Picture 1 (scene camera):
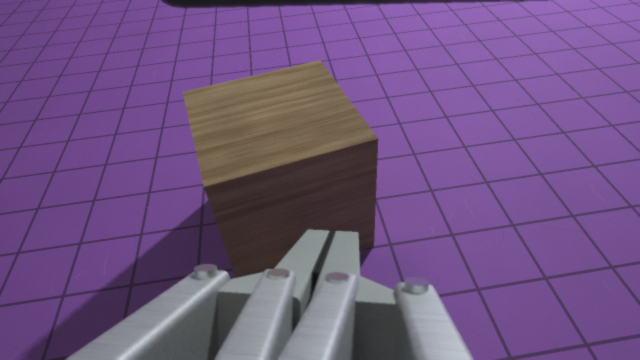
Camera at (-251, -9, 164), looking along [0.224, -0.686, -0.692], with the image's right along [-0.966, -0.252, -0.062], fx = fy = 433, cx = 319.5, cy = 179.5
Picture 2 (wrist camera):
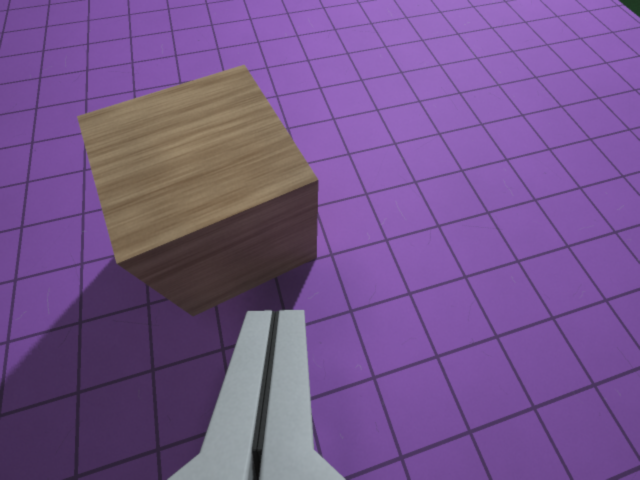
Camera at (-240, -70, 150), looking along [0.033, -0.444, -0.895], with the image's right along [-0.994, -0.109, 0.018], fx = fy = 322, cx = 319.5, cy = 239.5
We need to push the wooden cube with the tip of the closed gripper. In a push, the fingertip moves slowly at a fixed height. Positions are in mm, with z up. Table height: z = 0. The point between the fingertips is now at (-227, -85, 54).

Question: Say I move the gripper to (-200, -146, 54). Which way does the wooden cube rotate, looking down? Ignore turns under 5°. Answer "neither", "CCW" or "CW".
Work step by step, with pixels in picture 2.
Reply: The push goes from (277, 337) to (231, 161).
In picture 2, it goes mostly up.
The center of mass is at (217, 198). Projected to the push's height, it's at (201, 166).
The push's line passes right of the center of mass.
Pushing up, right of the center of mass, turns it counterclockwise.
Answer: CCW
